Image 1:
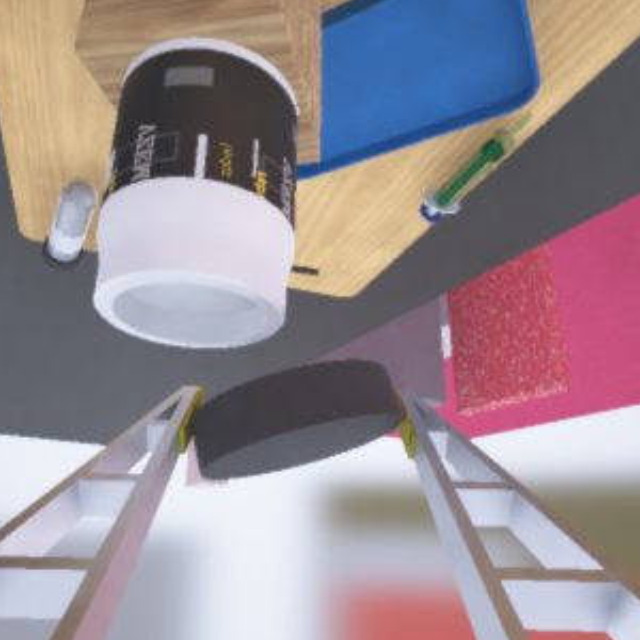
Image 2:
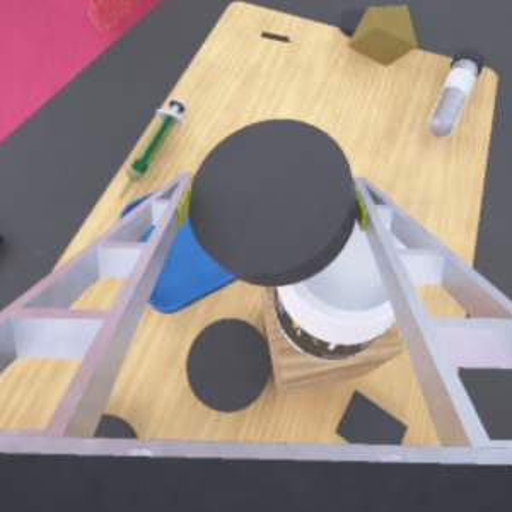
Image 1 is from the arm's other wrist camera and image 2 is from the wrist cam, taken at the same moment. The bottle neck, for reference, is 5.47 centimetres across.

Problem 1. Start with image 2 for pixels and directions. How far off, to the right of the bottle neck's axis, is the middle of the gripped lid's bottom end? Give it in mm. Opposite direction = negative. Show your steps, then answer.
Leading end at (277, 206), bottle neck at (349, 253)
Gap along the axis ≈ 21.7 mm
Pushed straight on, it lands at (276, 228)
Its miss has a component of 76.4 px to the left
Scale that way ≈ 2.47 px/mm
Offset = 76.4 / 2.47 = 30.9 mm
=> -30.9
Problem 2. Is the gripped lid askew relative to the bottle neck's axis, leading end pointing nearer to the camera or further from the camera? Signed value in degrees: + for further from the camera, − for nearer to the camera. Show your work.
Leading end at (277, 206)
10 mm back along its center line: (270, 195)
If it were straight, that would be at (278, 194)
The difference has a component of 1.9 px nearer to the camera
At about 2.55 px/mm, that's 1.9 / 2.55 = 0.7 mm
Its rear end leans asin(0.7 / 10) = 4° that way, so its leading end points further from the camera
=> 4
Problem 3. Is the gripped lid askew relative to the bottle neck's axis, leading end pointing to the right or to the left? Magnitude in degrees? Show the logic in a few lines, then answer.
Leading end at (277, 206)
10 mm back along its center line: (270, 195)
If it were straight, that would be at (278, 194)
The difference has a component of 7.4 px to the left
At about 2.79 px/mm, that's 7.4 / 2.79 = 2.7 mm
Its rear end leans asin(2.7 / 10) = 16° that way, so its leading end points to the right
=> right, 16°
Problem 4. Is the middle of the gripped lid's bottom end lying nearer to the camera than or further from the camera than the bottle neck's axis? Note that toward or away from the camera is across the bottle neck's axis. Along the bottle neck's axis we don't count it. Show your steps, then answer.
Image 2: leading end at (277, 206), bottle neck at (349, 253)
Image 1: leading end at (290, 400), bottle neck at (191, 317)
Let g be the gap along the axis, d the offset away from image 2's camera, and s the offset to the right in image 2
s ≈ -30.9 mm
In image 2 it looks 3.6 mm out along the axis: 0.37 g + 0.91 d + 0.21 s = 3.6
In image 1 it looks 21.4 mm out along the axis: 0.92 g + 0.38 d - 0.02 s = 21.4
Solving: g = 21.6 mm, d = 2.3 mm
=> further
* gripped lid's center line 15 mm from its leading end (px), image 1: (303, 449)
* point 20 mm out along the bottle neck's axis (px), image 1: (185, 382)
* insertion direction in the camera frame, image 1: [0.02, -0.93, 0.35]
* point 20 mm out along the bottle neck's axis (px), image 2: (357, 234)
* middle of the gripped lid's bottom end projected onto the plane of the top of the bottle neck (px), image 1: (292, 331)
